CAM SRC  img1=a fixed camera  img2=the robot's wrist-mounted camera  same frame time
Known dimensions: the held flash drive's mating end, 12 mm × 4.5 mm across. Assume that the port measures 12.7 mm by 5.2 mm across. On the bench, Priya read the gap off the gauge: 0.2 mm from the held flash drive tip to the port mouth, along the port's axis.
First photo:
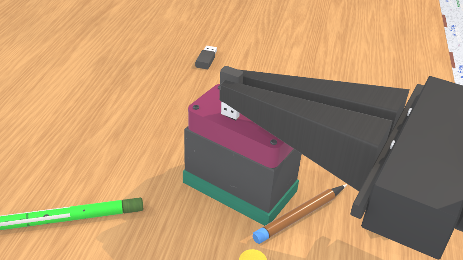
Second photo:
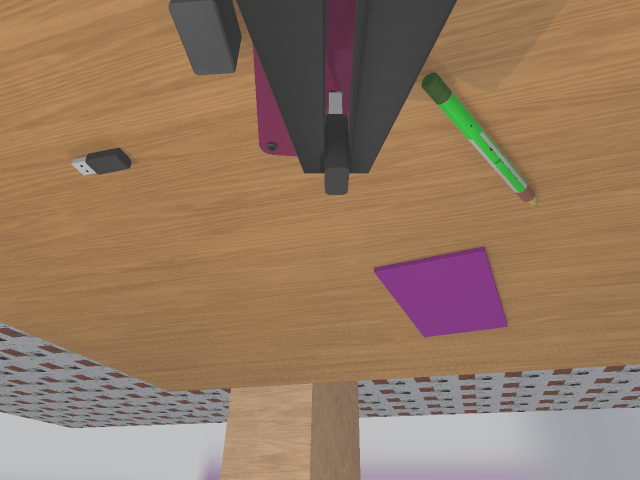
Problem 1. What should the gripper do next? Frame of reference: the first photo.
Roll the held flash drive 4° clockwise, as seen from its back end. Then slide it straight in.
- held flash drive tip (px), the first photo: (230, 115)
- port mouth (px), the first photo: (230, 115)
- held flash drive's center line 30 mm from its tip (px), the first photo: (231, 78)
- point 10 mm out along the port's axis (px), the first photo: (230, 103)
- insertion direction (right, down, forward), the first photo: [-0.05, 0.78, 0.63]
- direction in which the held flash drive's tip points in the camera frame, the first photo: [-0.03, 0.77, 0.64]
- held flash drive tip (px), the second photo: (334, 104)
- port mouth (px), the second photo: (334, 104)
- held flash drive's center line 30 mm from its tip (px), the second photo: (336, 167)
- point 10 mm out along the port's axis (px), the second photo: (334, 124)
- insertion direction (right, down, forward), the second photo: [0.02, -0.85, 0.53]
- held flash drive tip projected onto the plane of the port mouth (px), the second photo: (334, 104)
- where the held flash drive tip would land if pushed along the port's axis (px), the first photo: (230, 115)
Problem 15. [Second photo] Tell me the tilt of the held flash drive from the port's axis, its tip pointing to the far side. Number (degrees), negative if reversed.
0
